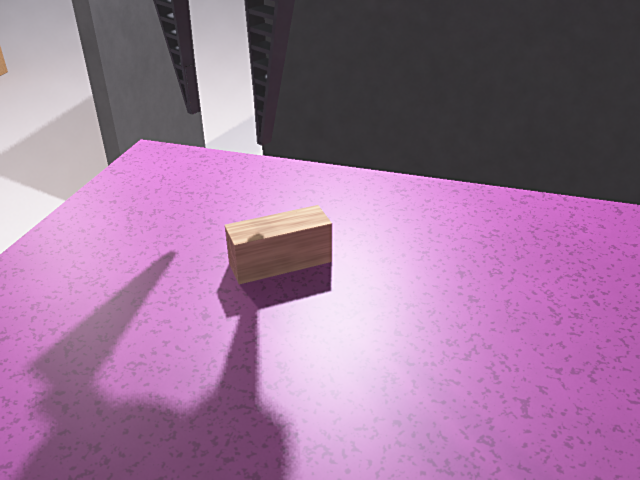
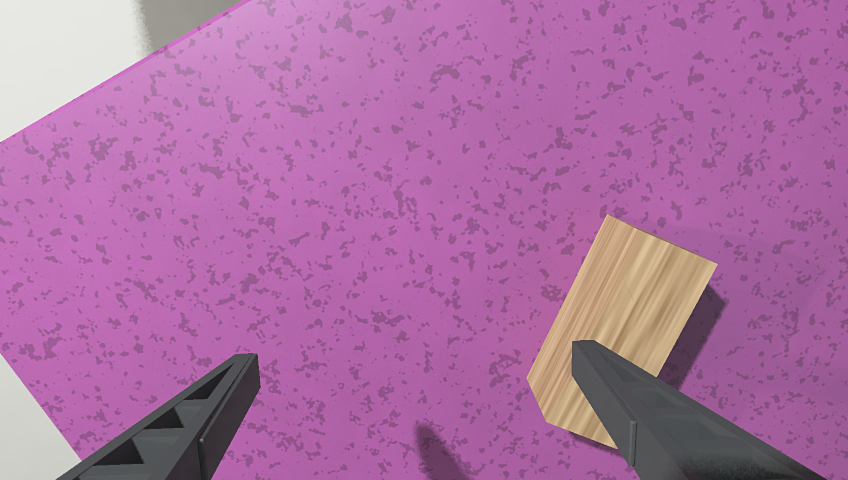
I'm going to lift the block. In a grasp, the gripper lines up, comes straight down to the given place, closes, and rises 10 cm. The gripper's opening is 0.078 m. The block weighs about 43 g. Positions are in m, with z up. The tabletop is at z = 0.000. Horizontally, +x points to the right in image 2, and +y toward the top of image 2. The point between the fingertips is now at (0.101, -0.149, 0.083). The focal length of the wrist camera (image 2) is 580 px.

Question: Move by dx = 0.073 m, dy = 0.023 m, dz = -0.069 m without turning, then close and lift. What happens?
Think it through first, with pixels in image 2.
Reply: Open fingertips: (509, 226) and (723, 218)
Their height above the table: 0.014 m
Way in: clear.
The fingers overlap it by 0.020 m from their tips.
They meet a corner or a slope.
That's too steep for friction to hold.
Answer: It slips out as the fingers close.

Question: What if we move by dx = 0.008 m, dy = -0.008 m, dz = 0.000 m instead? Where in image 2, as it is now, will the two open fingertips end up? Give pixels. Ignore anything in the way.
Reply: (294, 399) and (601, 387)

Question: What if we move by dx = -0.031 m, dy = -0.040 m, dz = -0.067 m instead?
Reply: (225, 393) and (434, 384)

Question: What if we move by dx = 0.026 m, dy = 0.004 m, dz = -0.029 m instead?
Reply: (369, 314) and (630, 304)

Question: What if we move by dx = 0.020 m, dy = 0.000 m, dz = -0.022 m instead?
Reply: (347, 336) and (617, 326)
